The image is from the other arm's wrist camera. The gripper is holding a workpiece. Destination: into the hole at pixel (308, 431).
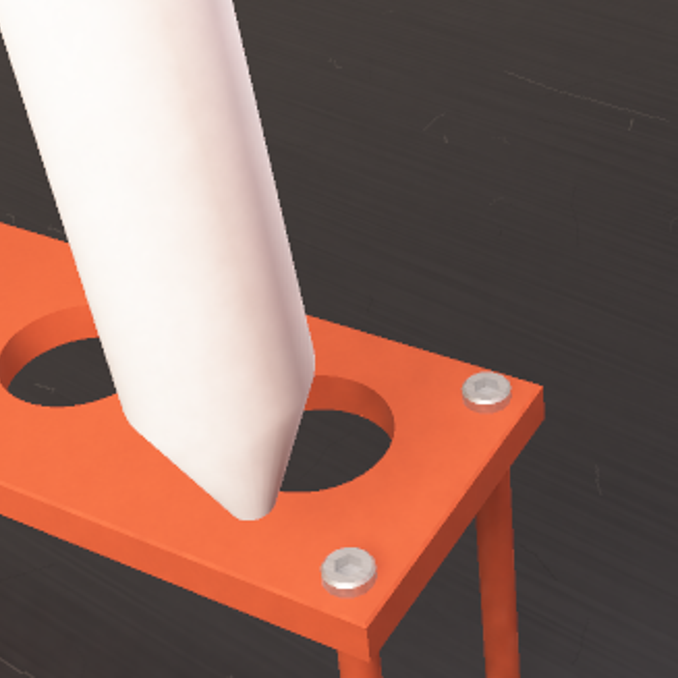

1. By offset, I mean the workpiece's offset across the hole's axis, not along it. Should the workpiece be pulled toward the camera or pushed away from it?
pushed

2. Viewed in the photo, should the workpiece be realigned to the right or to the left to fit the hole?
Right

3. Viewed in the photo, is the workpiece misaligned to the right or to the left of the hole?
Left

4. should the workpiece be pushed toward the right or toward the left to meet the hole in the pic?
toward the right

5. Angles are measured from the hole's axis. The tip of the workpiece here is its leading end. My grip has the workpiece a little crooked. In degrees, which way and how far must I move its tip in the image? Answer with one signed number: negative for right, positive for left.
4.8°

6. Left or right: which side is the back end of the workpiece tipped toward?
Left

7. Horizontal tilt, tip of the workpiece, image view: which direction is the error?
Right
